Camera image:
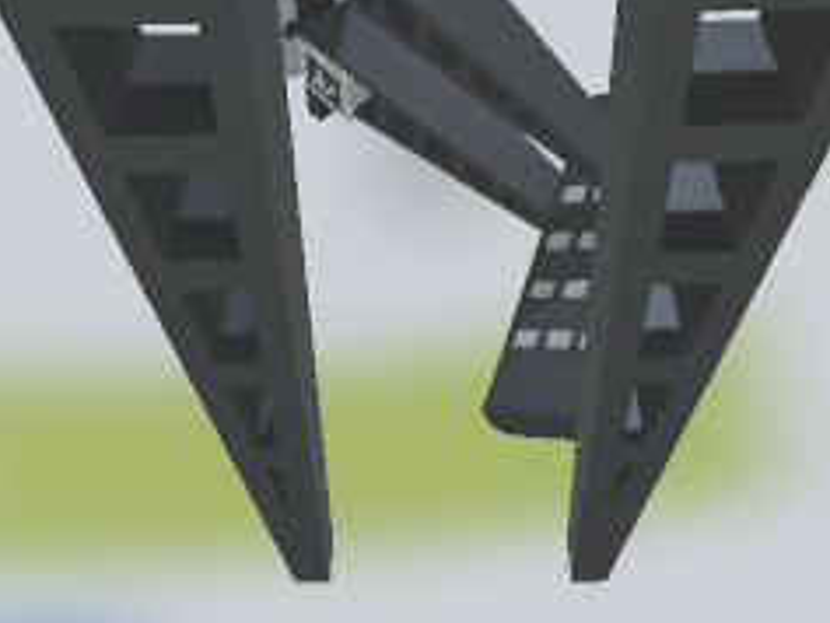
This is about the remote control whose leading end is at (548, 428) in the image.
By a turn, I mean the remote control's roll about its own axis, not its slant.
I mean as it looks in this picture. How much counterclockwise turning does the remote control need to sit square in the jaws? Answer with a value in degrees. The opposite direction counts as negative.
-32
